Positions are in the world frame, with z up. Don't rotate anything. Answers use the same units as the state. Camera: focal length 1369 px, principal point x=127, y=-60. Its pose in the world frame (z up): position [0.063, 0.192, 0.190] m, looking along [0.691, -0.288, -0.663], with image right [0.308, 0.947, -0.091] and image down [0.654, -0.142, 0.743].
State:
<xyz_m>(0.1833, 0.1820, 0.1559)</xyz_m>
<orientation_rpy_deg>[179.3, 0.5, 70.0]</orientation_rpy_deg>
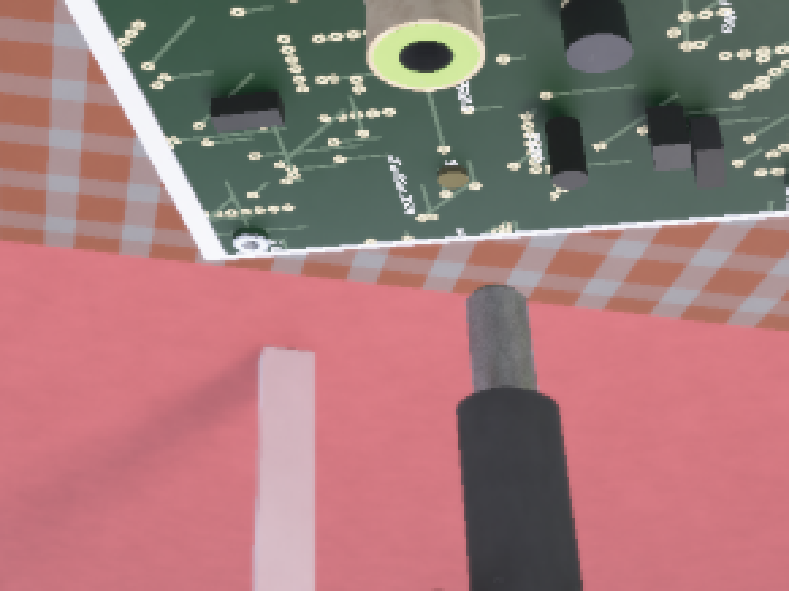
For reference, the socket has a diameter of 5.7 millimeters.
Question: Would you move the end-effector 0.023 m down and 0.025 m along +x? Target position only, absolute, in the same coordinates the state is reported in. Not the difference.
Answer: (0.2083, 0.1820, 0.1329)
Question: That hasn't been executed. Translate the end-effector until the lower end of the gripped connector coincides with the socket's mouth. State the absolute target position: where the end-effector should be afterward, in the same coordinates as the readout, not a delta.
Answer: (0.1824, 0.1773, 0.1286)
